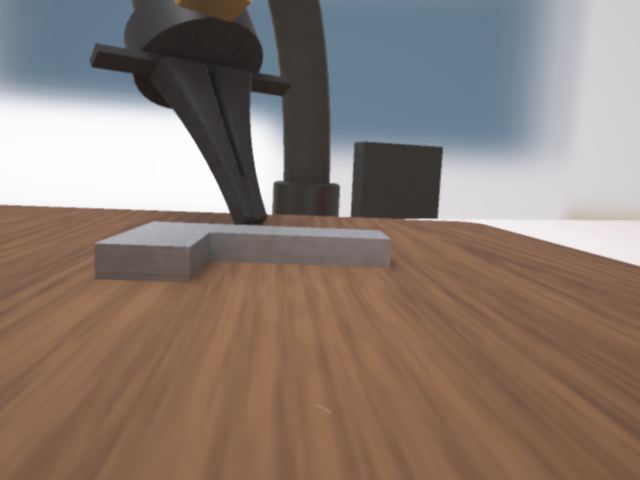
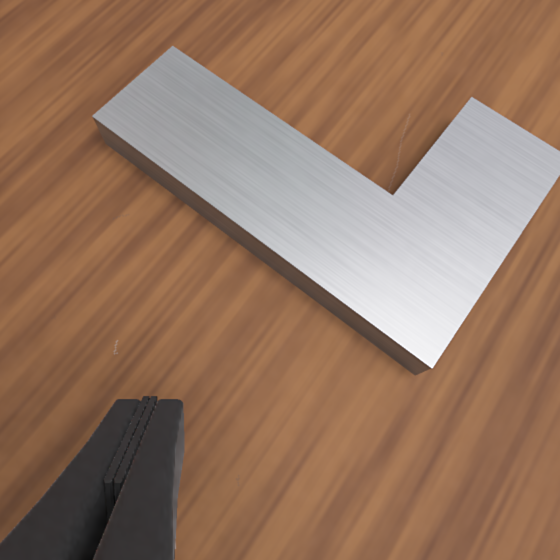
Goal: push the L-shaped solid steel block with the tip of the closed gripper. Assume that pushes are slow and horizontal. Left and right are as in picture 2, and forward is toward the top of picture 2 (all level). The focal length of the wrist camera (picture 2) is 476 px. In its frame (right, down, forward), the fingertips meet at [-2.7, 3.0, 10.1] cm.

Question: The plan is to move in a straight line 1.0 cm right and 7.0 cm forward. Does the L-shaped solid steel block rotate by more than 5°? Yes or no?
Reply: Yes
